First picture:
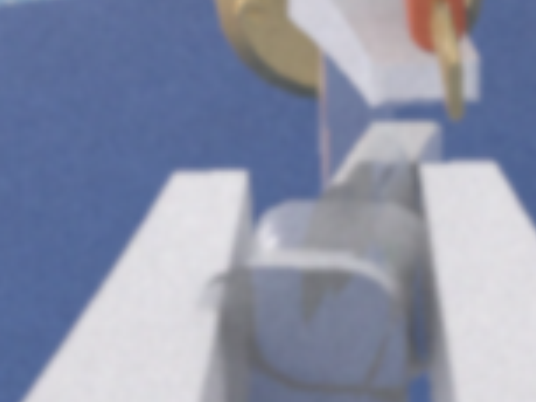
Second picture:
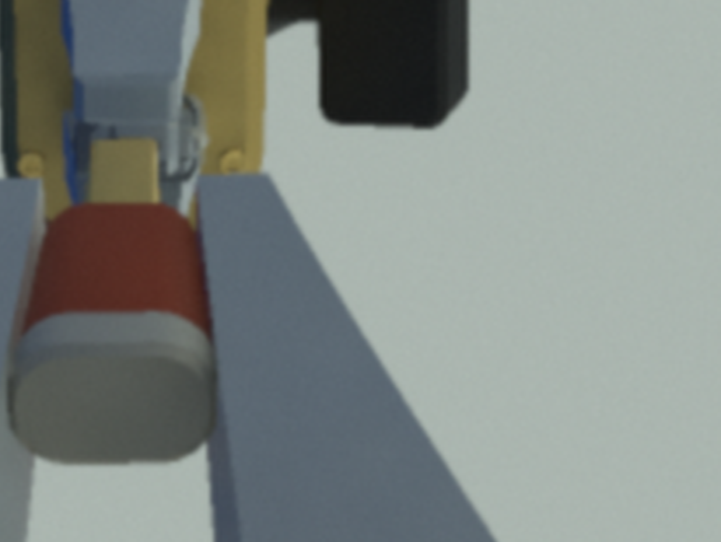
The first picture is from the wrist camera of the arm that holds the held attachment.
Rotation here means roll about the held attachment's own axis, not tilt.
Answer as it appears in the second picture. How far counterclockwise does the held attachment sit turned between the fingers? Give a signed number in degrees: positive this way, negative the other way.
0.6
